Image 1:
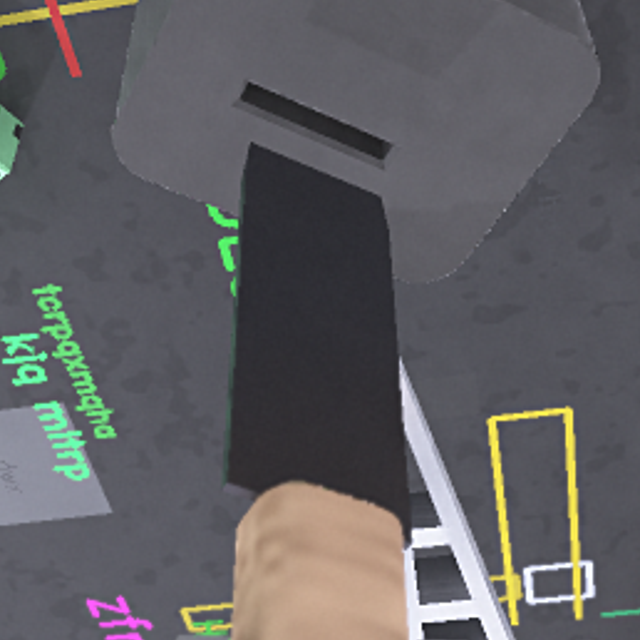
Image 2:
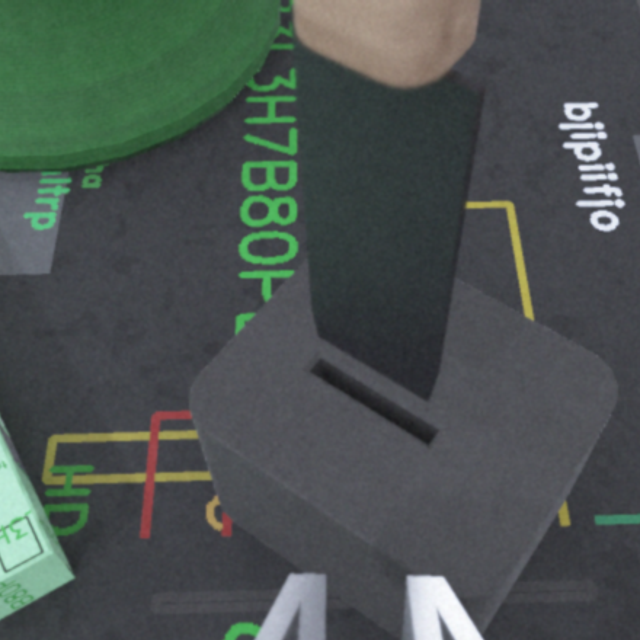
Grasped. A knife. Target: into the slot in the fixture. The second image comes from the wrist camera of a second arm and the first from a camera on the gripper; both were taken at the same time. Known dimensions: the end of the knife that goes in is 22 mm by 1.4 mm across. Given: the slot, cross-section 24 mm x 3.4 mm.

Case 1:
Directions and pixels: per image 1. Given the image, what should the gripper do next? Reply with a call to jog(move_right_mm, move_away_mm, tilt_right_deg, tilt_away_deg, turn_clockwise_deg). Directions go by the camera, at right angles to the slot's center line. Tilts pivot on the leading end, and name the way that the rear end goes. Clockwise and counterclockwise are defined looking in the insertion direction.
jog(0.3, -0.5, 0, 0, 0)
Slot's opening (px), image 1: [317, 125]
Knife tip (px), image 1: [316, 171]
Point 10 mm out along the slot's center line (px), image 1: [318, 166]
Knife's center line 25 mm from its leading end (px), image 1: [317, 290]
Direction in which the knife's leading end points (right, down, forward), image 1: [0.01, -0.68, 0.73]
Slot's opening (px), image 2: [373, 397]
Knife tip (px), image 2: [372, 367]
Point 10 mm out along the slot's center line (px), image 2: [374, 366]
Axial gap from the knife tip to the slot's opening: 10.5 mm
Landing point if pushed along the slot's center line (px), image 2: [371, 400]
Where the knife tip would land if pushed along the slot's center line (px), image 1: [315, 128]

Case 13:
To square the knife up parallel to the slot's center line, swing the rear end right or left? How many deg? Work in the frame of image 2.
0.2° right
